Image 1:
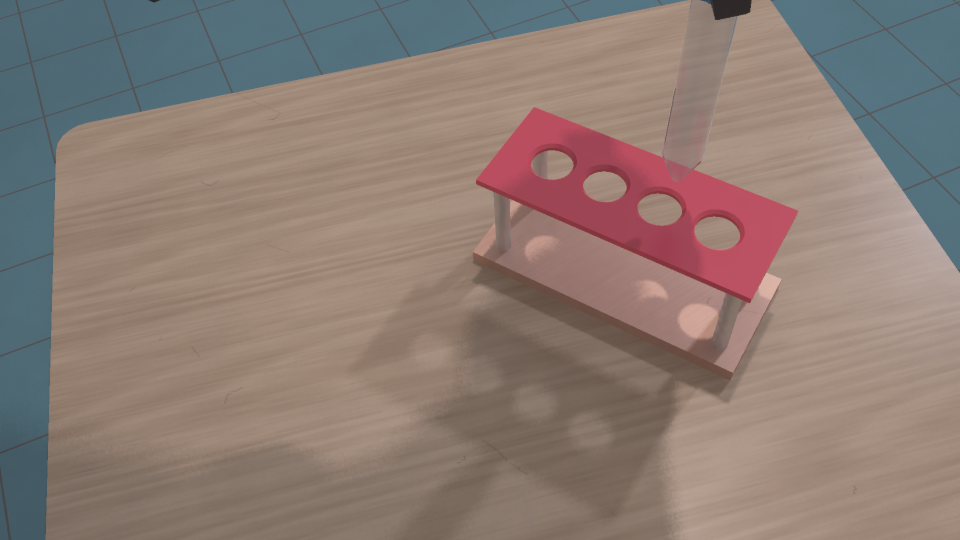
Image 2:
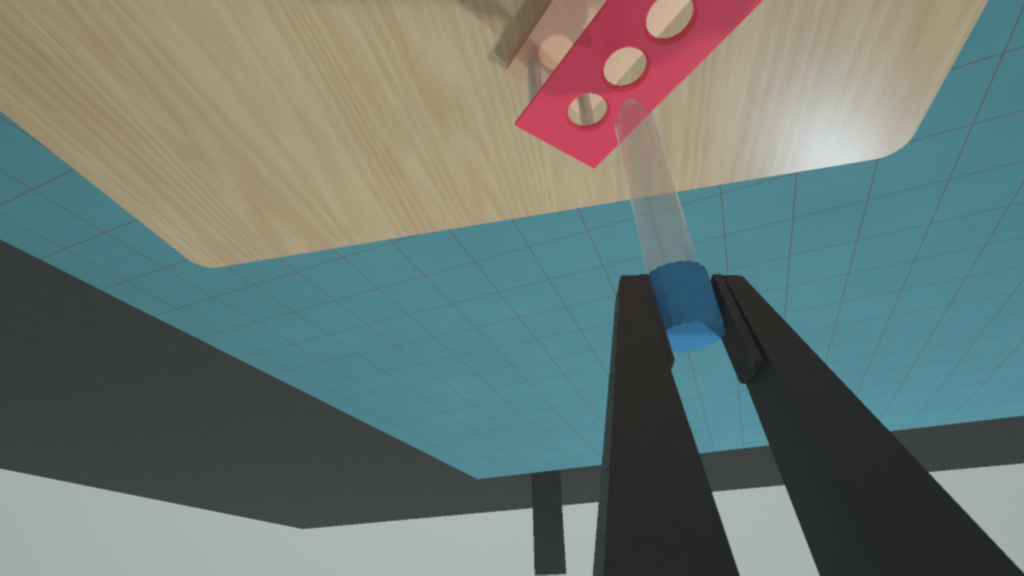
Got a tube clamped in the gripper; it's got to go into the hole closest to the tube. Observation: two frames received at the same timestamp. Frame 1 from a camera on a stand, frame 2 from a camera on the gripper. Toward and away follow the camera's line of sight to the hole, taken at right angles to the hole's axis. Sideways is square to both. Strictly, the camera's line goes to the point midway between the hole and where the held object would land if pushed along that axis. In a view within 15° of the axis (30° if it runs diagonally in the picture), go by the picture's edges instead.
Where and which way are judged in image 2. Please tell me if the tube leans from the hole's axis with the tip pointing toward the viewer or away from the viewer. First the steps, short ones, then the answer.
Tip at (629, 102)
50 mm back along its center line: (661, 229)
If it were straight, that would be at (659, 225)
The difference has a component of 4.1 px away from the viewer
At about 2.63 px/mm, that's 4.1 / 2.63 = 1.6 mm
Its rear end leans asin(1.6 / 50) = 2° that way, so its tip points toward the viewer
Final answer: Toward

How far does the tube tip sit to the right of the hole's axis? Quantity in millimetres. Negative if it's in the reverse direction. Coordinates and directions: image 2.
-1.3

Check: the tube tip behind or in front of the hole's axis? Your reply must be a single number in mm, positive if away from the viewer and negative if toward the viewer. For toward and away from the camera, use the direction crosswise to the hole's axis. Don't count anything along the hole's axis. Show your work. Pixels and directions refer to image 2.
Image 2: tip at (629, 102), hole at (625, 69)
Image 1: tip at (677, 178), hole at (660, 205)
Let g be the gap along the axis, d the offset away from image 2's camera, and s the offset to the right in image 2
s ≈ -1.3 mm
In image 2 it looks 9.0 mm out along the axis: 0.54 g + 0.84 d + 0.01 s = 9.0
In image 1 it looks 3.4 mm across the axis (right is positive): 0.78 d - 0.62 s = 3.4
Solving: g = 11.5 mm, d = 3.3 mm
Final answer: 3.3
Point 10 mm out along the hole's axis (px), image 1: (664, 183)
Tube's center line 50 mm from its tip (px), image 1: (708, 37)
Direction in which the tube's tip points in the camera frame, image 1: [0.02, 0.60, 0.80]
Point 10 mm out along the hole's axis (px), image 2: (630, 88)
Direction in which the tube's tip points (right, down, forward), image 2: [-0.03, -0.83, 0.55]
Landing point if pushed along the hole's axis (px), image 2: (623, 80)
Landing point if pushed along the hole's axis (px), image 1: (672, 205)

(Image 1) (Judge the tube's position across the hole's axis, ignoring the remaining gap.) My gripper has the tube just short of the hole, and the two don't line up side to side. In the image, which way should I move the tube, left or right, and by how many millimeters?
Left, 3.4 mm

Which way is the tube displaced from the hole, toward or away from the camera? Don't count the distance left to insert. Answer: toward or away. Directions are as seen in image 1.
away

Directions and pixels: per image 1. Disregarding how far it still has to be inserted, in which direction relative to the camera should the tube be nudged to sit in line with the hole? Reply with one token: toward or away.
toward
